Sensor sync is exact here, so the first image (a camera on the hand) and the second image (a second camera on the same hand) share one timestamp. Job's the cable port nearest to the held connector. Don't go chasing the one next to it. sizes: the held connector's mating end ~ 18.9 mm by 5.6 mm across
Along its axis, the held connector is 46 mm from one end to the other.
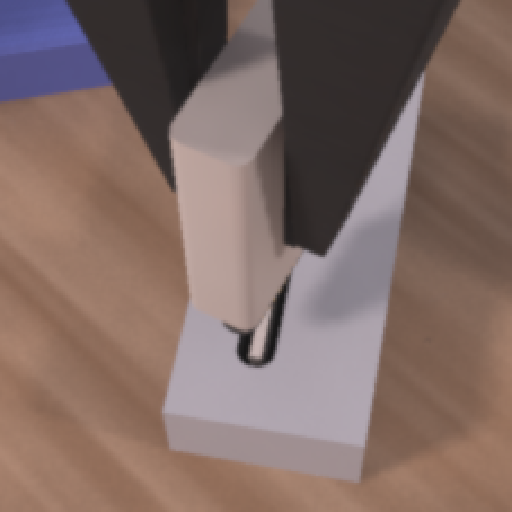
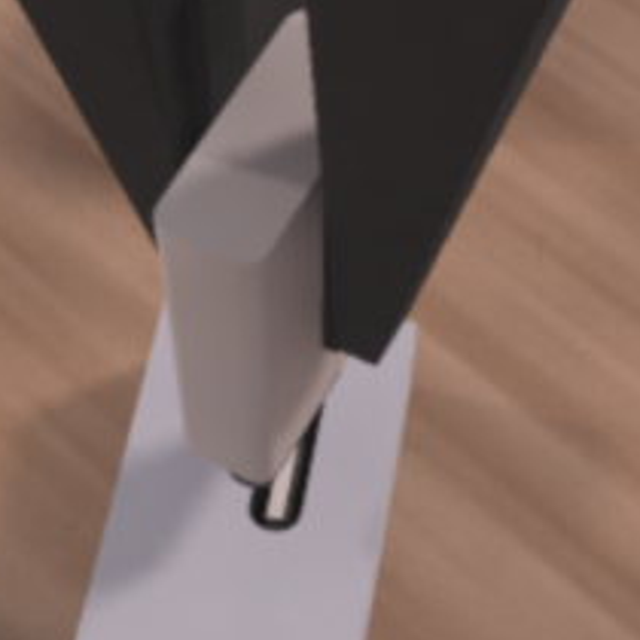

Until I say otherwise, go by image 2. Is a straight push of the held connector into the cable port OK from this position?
No. Roll the held connector 17.7° counterclockwise, as seen from its upper end. Then guide it straight in.
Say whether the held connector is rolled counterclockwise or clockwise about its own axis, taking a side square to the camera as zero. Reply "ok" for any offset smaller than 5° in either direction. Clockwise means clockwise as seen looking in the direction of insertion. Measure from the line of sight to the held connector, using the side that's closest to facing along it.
Clockwise
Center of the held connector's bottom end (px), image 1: [264, 281]
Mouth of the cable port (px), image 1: [264, 309]
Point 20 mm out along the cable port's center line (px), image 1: [263, 237]
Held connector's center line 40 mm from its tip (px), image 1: [261, 105]
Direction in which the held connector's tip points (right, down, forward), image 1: [0.08, 0.47, 0.88]
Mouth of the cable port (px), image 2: [287, 453]
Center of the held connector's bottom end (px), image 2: [285, 414]
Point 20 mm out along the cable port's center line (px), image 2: [284, 357]
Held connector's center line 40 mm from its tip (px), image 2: [278, 180]
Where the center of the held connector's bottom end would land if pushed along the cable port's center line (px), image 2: [286, 453]
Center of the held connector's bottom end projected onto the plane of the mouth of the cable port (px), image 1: [264, 309]
